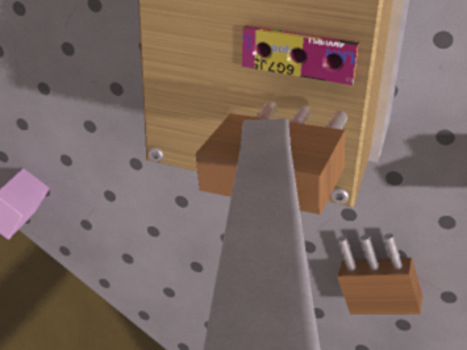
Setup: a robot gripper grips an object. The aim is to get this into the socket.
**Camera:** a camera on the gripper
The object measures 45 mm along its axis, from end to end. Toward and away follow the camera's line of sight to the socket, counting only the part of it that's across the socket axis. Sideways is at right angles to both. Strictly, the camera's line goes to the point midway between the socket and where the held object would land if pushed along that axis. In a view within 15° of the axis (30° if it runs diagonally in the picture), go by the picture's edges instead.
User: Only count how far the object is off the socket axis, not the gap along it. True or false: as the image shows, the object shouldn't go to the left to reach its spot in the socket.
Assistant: False
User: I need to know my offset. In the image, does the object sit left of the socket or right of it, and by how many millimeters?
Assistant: Right of it, 11.2 mm
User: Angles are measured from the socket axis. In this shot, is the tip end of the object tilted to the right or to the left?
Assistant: It's tilted to the right.
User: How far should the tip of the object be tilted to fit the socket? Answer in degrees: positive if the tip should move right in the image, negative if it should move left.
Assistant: -4°
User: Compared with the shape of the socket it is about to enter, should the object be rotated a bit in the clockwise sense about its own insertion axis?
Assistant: Yes
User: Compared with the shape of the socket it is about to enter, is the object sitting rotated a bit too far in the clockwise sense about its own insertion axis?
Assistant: No
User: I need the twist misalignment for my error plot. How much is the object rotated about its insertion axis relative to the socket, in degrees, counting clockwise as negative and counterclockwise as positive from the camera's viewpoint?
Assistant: 6°
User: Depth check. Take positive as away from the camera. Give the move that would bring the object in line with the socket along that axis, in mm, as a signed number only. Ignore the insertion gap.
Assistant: -13.6
